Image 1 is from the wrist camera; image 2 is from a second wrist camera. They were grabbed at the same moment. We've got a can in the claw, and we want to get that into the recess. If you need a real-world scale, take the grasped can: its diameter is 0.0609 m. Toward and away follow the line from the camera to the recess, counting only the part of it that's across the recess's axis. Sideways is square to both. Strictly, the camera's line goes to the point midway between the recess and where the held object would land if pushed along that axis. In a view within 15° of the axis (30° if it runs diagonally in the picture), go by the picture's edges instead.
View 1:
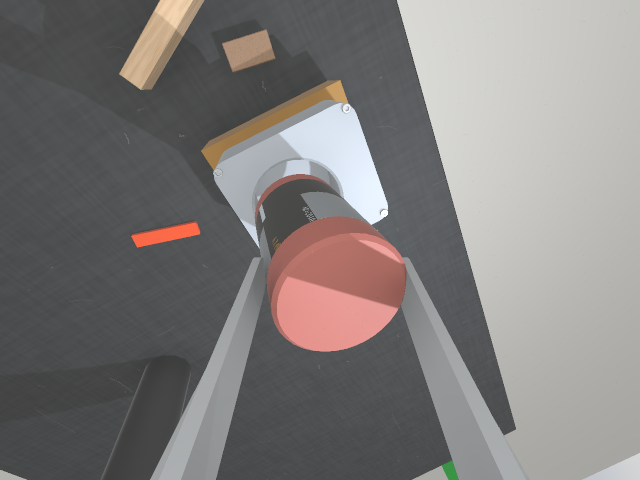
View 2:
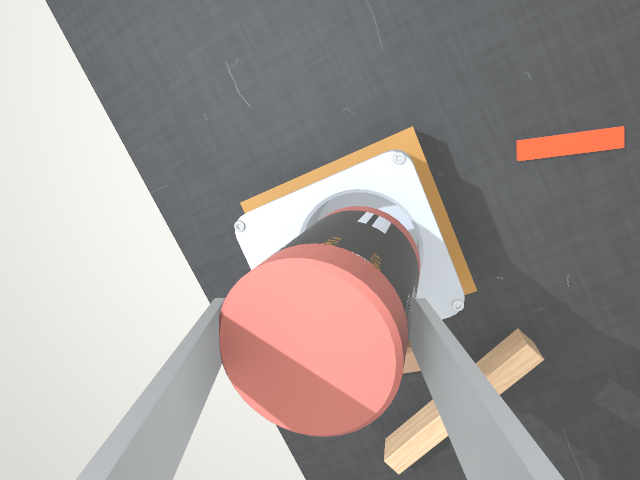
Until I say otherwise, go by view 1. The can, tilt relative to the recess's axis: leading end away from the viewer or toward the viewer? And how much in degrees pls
0°
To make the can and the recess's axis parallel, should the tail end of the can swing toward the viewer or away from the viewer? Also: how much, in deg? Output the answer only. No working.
0°
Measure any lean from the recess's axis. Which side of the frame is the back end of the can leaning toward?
Right
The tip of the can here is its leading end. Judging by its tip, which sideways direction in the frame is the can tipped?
Left
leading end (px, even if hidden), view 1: x=298, y=216
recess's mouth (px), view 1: x=299, y=204
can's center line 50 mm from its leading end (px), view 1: x=316, y=248
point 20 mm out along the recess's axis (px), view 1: x=302, y=214
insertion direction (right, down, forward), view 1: [-0.19, -0.46, 0.87]
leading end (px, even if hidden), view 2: x=360, y=263
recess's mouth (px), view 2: x=358, y=252
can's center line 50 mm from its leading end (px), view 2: x=338, y=298
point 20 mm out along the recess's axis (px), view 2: x=354, y=261
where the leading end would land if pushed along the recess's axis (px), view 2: x=364, y=252
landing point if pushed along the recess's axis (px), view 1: x=295, y=204
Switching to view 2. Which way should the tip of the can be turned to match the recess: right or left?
Left
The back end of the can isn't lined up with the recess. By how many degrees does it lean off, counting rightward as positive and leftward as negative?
-4°
